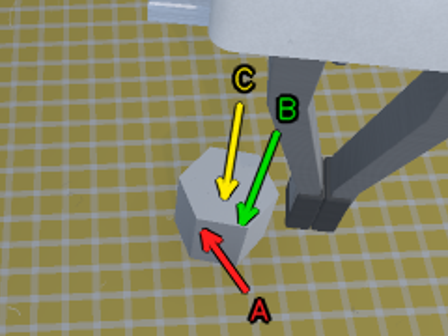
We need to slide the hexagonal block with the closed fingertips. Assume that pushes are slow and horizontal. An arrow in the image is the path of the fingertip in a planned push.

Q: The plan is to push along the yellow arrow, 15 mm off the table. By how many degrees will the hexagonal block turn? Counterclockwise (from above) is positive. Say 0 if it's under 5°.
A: 0

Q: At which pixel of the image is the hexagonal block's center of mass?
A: (223, 208)

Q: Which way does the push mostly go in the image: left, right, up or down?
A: down

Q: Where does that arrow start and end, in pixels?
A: From (239, 105) to (224, 196)
